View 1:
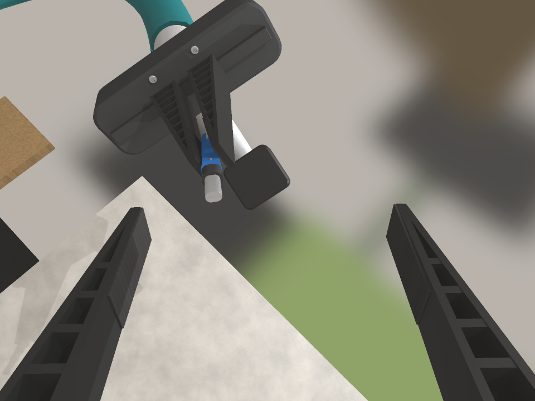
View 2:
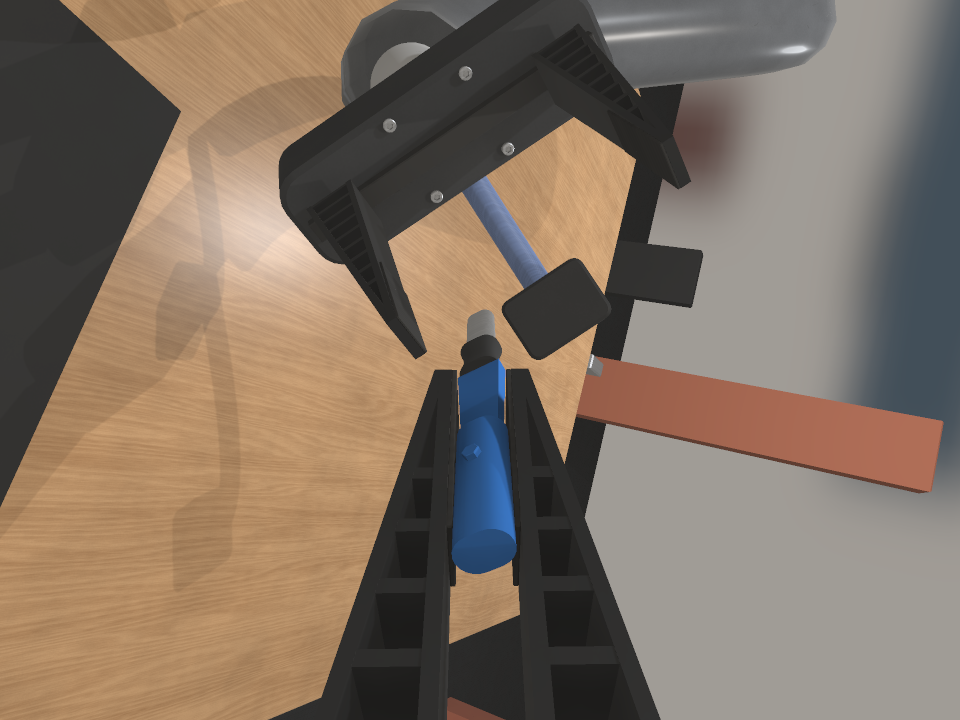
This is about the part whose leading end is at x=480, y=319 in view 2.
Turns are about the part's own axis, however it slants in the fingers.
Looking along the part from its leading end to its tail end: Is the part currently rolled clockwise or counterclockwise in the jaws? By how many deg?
Clockwise, 27°

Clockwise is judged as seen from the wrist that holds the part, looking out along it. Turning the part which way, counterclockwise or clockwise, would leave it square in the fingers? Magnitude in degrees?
Clockwise, 27°
